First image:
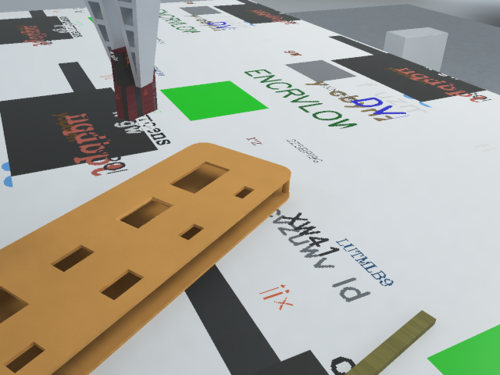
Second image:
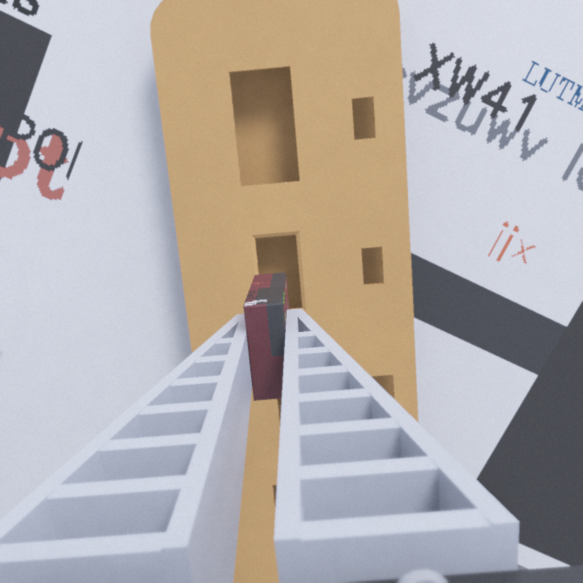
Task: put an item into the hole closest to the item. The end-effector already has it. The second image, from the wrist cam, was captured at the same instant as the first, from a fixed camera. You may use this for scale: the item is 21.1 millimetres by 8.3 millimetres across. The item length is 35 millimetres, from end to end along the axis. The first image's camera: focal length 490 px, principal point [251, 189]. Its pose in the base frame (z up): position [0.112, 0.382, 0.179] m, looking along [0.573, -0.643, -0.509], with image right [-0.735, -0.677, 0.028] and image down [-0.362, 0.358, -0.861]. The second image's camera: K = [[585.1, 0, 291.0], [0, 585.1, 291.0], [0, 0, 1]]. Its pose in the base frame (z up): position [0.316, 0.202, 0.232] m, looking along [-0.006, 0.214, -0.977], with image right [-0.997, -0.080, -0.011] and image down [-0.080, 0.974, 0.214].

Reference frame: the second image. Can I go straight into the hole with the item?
Yes. It's lined up and straight, so guide it straight in.
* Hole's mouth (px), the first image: [145, 211]
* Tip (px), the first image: [138, 114]
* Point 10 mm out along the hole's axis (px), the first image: [143, 197]
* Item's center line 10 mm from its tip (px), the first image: [136, 95]
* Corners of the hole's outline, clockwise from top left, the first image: [118, 218], [151, 197], [170, 205], [137, 227]
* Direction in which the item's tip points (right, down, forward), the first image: [-0.03, 0.86, 0.51]
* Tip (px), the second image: [274, 311]
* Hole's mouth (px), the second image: [278, 274]
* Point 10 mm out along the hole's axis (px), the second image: [277, 279]
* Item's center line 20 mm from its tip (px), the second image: [271, 332]
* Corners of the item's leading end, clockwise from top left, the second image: [254, 274], [285, 272], [292, 347], [262, 350]
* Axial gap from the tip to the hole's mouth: 62 mm
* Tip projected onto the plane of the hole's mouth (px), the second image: [280, 270]
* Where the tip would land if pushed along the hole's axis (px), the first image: [147, 211]

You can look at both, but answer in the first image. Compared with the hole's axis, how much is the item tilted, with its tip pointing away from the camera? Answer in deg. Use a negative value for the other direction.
0
